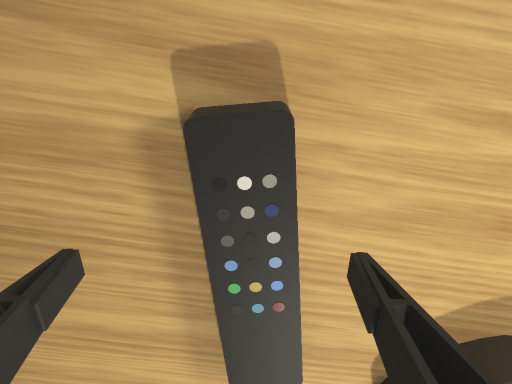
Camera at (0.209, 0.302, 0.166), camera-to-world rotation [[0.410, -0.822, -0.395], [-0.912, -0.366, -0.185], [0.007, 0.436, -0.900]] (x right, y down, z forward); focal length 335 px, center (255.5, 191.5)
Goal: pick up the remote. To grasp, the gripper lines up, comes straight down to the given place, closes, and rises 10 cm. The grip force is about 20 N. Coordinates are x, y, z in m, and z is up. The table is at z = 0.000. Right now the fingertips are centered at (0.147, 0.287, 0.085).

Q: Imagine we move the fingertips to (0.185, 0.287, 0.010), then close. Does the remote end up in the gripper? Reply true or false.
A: false
